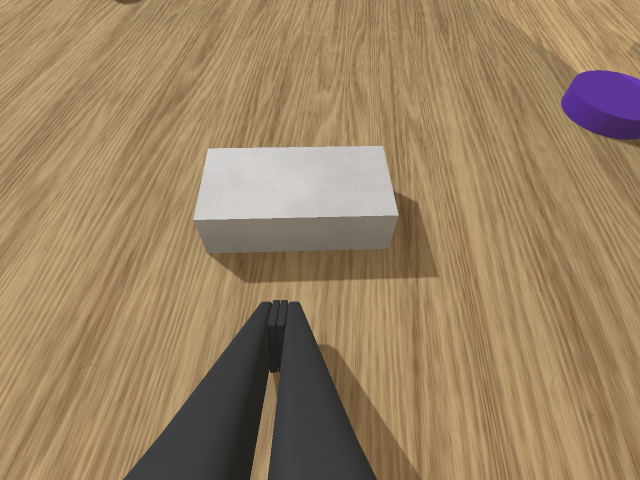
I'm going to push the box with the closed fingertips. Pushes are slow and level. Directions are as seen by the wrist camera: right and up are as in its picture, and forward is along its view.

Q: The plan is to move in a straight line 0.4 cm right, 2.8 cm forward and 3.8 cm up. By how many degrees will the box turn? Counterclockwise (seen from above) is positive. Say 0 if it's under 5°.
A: 0
